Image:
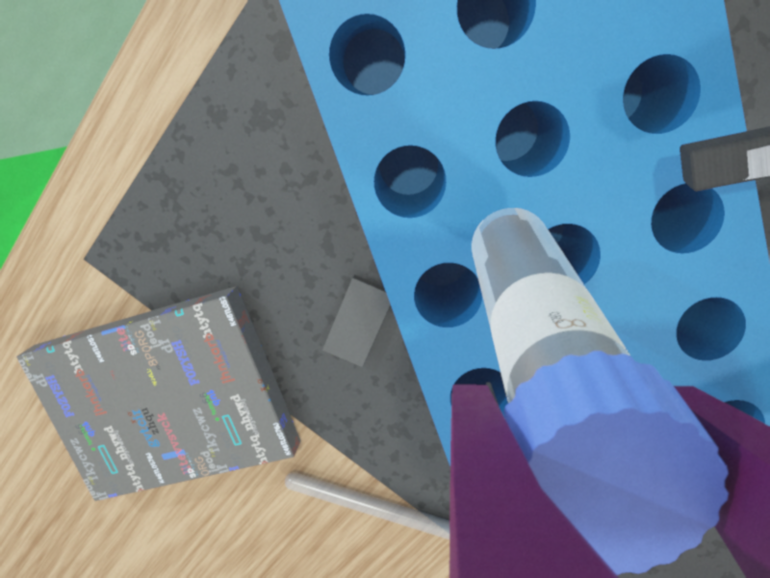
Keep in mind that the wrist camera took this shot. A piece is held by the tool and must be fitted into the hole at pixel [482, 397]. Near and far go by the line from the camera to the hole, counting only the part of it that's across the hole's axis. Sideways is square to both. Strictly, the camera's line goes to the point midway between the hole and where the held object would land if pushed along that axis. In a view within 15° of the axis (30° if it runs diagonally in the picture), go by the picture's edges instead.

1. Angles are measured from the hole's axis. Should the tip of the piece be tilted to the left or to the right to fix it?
The tip should be tilted to the left.
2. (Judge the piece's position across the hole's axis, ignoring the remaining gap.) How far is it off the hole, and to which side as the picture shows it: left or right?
22.5 mm to the right
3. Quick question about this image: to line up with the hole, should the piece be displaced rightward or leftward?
It should be displaced leftward.
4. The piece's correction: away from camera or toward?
Away from the camera.
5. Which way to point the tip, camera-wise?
Away from the camera.
